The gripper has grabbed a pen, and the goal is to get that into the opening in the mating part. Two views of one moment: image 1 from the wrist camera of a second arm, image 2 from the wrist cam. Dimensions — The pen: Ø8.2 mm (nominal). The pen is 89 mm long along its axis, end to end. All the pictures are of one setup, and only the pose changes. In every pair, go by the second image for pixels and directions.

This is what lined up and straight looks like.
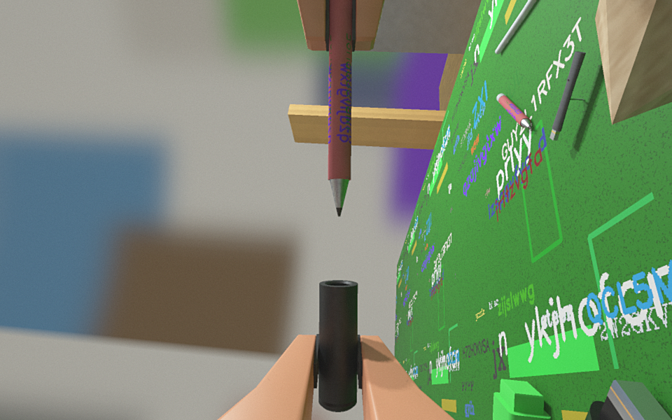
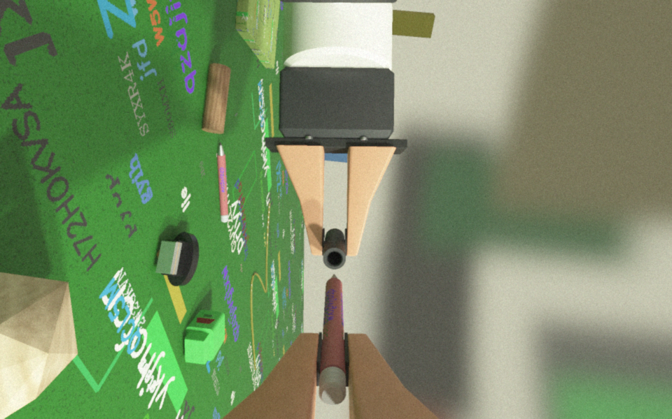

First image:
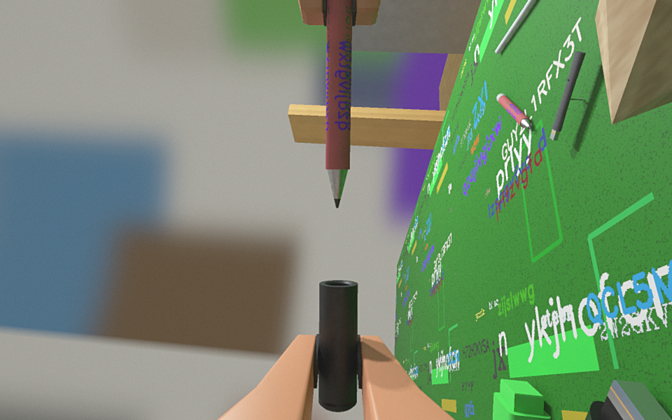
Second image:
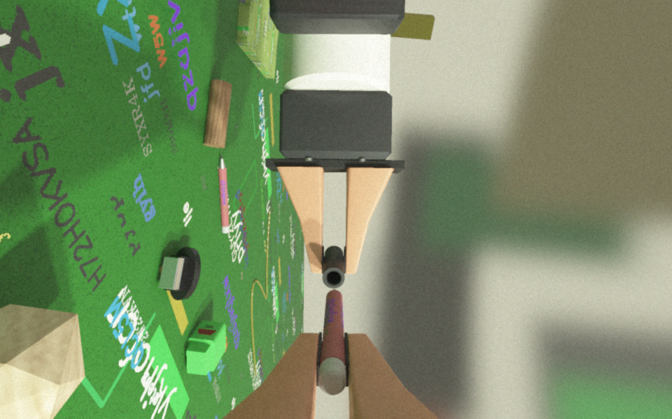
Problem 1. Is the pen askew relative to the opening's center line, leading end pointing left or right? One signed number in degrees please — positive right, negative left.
0
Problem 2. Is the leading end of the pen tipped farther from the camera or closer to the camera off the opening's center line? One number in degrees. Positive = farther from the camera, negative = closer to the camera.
+8
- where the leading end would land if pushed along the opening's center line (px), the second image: [334, 270]
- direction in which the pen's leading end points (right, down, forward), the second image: [0.00, -0.10, 1.00]
